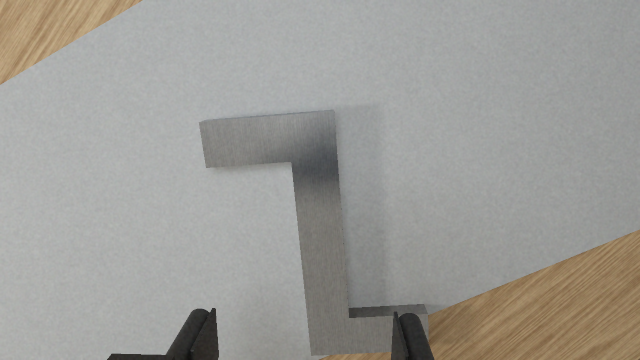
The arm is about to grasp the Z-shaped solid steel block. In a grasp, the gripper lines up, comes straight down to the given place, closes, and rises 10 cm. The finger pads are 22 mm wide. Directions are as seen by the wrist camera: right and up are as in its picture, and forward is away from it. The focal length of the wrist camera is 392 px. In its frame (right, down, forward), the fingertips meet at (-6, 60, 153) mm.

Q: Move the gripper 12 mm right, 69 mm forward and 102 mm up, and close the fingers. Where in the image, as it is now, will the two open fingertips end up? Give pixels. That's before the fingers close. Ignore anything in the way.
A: (269, 104) and (389, 105)

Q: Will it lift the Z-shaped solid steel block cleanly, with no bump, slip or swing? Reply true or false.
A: false

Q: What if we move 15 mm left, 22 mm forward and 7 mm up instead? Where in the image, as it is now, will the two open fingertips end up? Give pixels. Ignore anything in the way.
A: (197, 297) and (349, 300)

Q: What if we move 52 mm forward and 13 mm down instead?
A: (243, 319) and (373, 321)
